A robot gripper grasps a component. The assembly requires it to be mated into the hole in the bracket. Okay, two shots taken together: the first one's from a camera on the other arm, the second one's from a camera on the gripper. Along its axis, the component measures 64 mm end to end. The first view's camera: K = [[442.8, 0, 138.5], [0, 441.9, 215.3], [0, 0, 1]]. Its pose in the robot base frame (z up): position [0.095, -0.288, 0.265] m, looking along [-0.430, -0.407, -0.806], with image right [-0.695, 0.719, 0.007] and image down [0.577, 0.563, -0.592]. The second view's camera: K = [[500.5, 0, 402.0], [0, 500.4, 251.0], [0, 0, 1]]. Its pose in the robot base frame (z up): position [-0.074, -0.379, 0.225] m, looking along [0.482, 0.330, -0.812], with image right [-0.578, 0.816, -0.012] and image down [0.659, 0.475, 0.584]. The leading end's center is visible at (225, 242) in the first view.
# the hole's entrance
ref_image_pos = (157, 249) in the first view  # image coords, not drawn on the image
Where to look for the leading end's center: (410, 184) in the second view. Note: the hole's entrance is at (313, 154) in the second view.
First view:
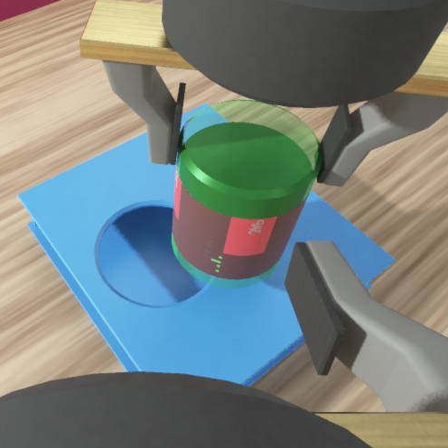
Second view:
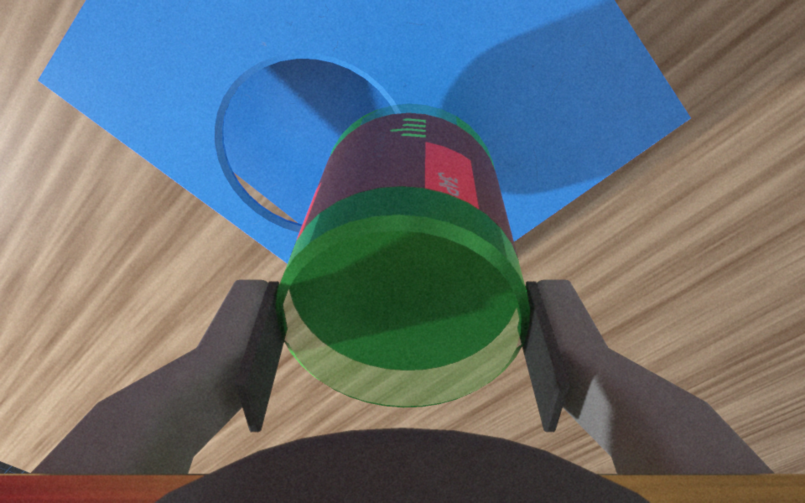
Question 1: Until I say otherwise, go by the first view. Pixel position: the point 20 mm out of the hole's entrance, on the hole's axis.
(159, 227)

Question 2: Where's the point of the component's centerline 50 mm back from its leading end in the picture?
(243, 168)

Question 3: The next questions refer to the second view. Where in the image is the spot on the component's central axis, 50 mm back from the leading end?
(403, 287)

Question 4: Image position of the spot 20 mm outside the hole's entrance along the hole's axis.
(303, 183)

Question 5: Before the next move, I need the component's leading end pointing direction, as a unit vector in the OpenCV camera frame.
[0.04, -0.56, 0.82]

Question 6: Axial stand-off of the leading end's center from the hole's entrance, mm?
17.2 mm

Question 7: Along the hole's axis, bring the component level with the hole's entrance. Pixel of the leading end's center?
(410, 159)

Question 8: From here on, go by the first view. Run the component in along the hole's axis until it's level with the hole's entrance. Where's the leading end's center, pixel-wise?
(219, 260)

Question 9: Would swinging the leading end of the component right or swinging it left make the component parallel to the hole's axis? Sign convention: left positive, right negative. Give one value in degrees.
2

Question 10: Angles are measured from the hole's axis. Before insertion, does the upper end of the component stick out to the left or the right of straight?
left

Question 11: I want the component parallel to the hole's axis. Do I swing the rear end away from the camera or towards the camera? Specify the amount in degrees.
Towards, 1°

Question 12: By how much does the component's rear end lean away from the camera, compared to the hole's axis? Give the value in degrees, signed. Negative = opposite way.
1
